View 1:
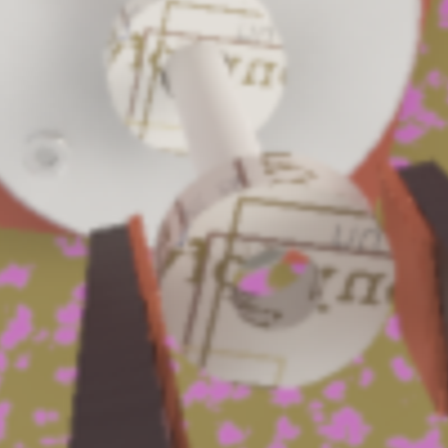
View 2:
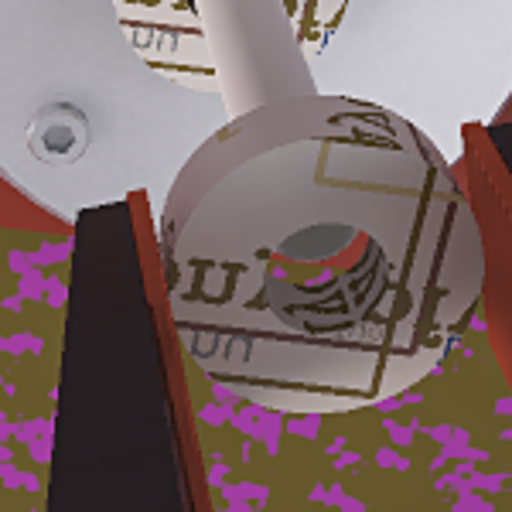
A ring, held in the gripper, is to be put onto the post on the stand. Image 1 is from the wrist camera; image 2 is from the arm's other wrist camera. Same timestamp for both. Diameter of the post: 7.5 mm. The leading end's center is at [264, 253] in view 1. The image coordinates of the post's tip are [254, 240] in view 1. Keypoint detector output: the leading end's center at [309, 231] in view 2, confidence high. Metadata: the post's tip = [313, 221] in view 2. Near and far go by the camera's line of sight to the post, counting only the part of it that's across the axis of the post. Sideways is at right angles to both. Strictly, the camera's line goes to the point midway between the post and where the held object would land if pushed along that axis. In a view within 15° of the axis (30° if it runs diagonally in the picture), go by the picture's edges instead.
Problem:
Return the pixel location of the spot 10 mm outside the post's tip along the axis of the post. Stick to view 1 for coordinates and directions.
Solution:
[271, 288]
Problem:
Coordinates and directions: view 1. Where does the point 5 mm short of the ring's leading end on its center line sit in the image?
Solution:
[273, 278]
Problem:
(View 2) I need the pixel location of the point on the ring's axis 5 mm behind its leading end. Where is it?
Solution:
[320, 264]
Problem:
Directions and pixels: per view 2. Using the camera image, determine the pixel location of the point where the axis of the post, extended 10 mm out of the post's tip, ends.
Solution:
[336, 289]
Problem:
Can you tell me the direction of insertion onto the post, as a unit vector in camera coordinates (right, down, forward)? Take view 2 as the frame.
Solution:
[0.00, -0.45, 0.89]
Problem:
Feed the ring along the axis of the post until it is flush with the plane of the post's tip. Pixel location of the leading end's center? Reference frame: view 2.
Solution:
[304, 217]
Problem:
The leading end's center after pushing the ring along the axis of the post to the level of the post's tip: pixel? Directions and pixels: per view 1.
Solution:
[261, 243]
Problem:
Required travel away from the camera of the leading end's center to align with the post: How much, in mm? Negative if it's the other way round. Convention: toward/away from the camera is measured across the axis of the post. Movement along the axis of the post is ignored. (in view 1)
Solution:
-0.5
